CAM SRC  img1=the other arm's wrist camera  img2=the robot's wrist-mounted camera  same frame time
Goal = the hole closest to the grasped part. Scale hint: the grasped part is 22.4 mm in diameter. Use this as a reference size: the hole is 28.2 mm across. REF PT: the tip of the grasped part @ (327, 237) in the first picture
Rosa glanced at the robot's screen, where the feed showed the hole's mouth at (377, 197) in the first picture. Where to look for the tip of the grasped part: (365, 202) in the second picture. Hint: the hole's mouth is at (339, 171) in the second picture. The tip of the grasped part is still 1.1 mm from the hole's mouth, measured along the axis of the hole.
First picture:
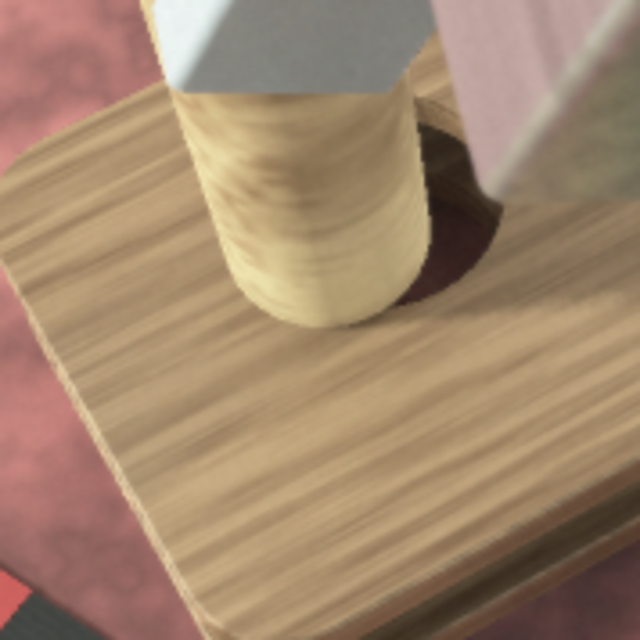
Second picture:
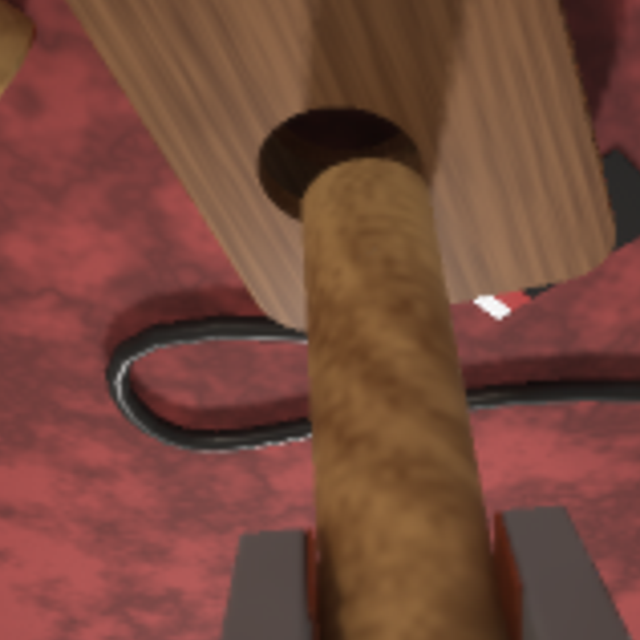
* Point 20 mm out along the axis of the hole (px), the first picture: (358, 95)
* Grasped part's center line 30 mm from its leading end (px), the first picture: (297, 104)
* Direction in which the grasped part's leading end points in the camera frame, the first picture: [0.00, 0.38, 0.93]
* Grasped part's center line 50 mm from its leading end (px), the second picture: (393, 450)
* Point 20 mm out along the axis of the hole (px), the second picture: (335, 257)
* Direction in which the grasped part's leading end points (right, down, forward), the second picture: [-0.09, -0.70, 0.71]
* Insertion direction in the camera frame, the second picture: [0.01, -0.70, 0.72]
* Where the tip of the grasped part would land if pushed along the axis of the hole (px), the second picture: (365, 198)
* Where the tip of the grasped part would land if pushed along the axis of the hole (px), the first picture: (329, 242)
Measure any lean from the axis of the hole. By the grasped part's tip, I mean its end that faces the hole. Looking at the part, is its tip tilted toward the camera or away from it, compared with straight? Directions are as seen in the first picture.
away
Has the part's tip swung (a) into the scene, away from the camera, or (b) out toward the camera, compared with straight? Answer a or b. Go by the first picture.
a
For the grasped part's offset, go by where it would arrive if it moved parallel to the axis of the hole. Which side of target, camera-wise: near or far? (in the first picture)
Near.
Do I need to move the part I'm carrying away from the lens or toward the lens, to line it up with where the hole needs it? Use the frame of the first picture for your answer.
I need to move it away from the lens.
